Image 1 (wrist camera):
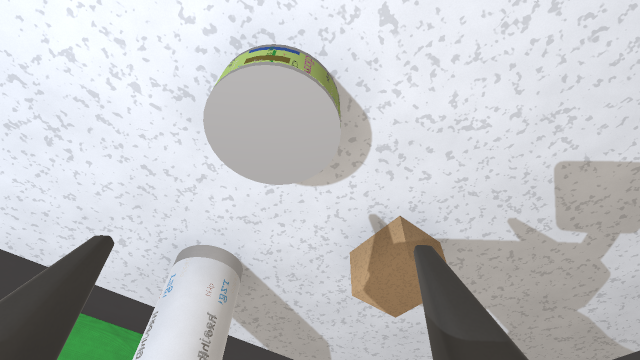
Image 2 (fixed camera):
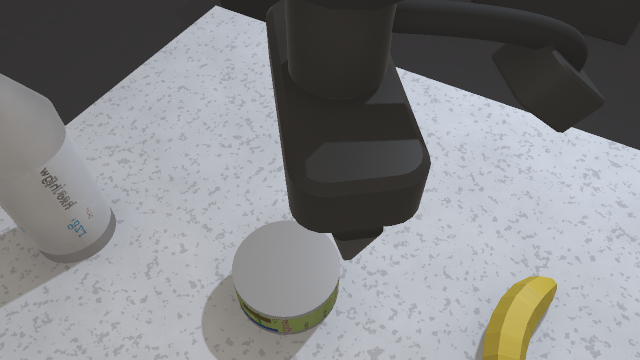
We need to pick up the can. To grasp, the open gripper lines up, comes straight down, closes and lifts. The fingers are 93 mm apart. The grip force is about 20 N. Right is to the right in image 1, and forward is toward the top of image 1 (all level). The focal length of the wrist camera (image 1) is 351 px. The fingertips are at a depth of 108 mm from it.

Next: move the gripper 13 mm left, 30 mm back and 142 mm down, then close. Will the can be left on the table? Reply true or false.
false

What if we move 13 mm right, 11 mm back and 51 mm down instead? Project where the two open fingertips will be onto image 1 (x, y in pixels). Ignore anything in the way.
(206, 169) and (418, 175)

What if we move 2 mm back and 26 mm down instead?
(148, 191) and (400, 198)

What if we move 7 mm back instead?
(121, 254) and (410, 263)

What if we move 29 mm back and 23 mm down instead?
(165, 244) and (392, 251)

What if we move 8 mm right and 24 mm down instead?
(168, 189) and (424, 196)

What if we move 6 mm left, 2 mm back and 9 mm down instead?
(112, 221) and (391, 229)
